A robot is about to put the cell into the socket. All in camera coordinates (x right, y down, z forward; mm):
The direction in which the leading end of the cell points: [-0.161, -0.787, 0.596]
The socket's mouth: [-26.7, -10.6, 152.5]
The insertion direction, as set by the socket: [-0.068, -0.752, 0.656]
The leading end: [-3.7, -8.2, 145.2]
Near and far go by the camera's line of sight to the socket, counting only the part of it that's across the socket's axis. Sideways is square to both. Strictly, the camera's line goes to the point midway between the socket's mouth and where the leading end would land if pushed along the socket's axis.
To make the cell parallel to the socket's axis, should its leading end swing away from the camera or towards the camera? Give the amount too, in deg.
away, 3°
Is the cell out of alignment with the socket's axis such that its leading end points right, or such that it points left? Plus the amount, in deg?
left, 6°
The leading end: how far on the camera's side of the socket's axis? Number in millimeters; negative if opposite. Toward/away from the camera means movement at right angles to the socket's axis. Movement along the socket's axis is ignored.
5.6
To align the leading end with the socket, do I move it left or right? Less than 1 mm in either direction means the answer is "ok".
left
